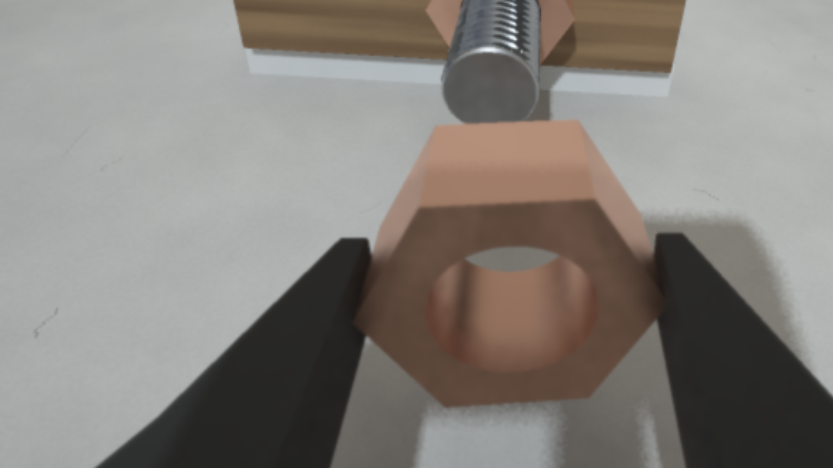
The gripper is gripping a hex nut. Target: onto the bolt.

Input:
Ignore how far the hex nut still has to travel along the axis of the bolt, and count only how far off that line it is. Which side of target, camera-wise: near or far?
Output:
Near.
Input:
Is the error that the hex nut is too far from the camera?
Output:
No
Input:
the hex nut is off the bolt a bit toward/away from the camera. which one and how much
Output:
toward, 1.9 mm
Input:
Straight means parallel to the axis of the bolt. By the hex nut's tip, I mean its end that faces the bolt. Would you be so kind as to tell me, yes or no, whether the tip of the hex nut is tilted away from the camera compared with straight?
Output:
Yes
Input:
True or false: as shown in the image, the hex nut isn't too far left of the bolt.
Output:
True
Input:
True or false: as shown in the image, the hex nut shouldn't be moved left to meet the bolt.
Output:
False
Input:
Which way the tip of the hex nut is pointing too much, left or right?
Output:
It points too much to the left.
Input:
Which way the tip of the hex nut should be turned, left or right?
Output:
It should be turned to the right.
